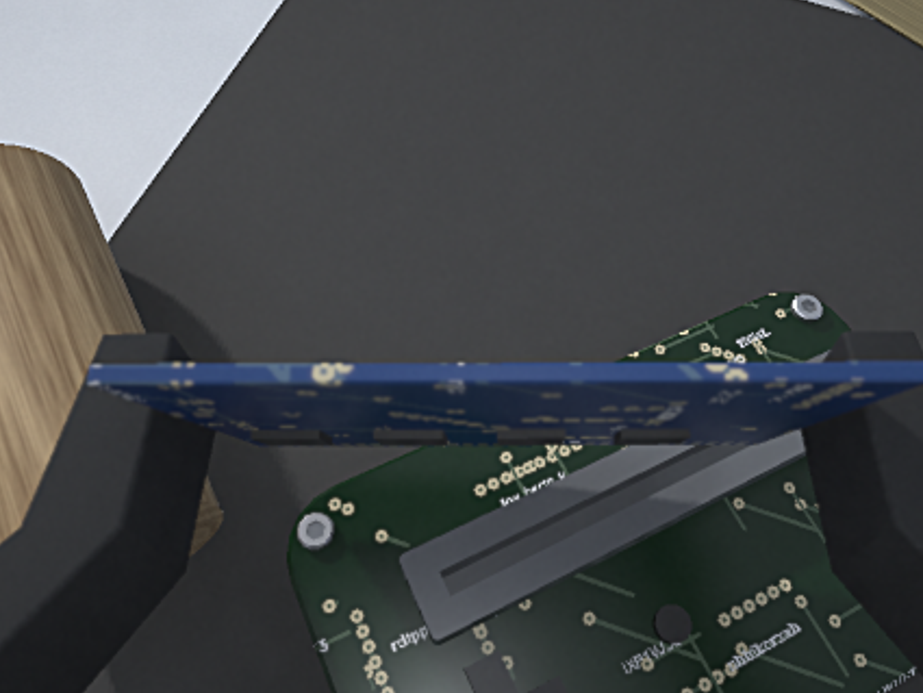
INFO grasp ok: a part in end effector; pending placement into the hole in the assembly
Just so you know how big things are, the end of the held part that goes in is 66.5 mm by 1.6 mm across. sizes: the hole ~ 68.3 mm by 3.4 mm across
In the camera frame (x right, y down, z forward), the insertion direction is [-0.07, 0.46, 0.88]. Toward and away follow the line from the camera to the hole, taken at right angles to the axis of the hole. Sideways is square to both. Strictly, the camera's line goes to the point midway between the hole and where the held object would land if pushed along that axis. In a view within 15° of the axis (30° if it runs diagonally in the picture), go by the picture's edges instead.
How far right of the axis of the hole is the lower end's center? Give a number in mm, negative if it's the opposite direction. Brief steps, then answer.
Lower end at (507, 440), hole at (668, 473)
Gap along the axis ≈ 3.9 mm
Pushed straight in, it lands at (505, 449)
Its miss has a component of 154.8 px left
Scale that way ≈ 7.29 px/mm
Offset = 154.8 / 7.29 = 21.2 mm
=> -21.2
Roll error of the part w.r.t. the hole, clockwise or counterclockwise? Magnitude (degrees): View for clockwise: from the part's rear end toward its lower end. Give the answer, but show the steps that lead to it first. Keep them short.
Across its lower end, its midline runs from (270, 440) to (745, 439)
Matched to the hole, that would run from (287, 548) to (713, 338)
So it's rolled about 26° clockwise
=> Clockwise, 26°
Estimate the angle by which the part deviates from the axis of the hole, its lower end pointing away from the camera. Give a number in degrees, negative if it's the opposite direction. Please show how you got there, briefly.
If it were straight, the part would be seen about 20° from end-on
It's seen about 7° from end-on
Its rear end leans 20 - 7 = 13° towards the camera, so its lower end points away from the camera
=> 13
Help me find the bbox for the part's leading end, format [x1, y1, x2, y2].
[269, 433, 745, 446]
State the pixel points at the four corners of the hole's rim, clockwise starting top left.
(439, 571), (850, 370), (864, 388), (450, 596)
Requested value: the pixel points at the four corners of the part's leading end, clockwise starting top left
(270, 434), (744, 433), (745, 445), (269, 446)
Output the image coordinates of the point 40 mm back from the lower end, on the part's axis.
(507, 383)
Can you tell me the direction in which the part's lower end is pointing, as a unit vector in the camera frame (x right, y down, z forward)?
[0.01, 0.25, 0.97]
